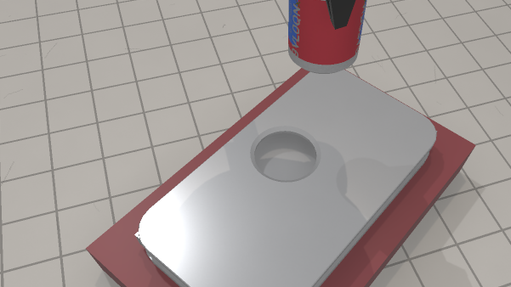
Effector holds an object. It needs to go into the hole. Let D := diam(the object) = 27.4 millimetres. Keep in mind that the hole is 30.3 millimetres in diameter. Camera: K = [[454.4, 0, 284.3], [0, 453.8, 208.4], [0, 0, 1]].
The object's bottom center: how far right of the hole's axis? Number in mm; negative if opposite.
+12.2
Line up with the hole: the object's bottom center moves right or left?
left
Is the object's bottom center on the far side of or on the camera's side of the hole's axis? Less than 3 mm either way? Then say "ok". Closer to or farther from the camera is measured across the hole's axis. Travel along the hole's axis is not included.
far side
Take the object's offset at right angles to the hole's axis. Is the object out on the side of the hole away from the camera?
Yes
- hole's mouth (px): (285, 152)
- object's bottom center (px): (322, 54)
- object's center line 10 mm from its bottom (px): (324, 32)
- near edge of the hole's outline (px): (282, 178)
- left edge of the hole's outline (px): (254, 150)
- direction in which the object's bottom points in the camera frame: [-0.01, 0.57, 0.82]
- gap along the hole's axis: 51.4 mm
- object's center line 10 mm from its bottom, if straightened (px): (325, 33)
